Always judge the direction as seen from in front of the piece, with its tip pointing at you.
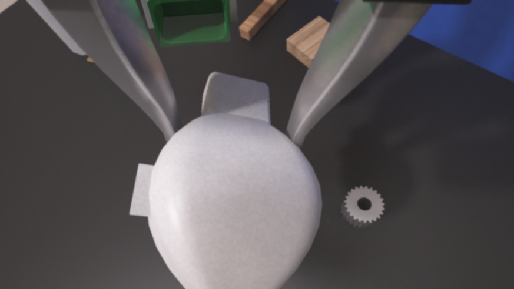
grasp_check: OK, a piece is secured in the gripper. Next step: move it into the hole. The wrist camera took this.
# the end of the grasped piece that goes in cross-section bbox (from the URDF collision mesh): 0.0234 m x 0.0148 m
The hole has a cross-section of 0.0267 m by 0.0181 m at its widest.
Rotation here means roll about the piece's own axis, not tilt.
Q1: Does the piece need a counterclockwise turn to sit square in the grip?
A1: No
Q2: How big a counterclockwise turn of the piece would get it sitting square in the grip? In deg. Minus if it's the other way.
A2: -17
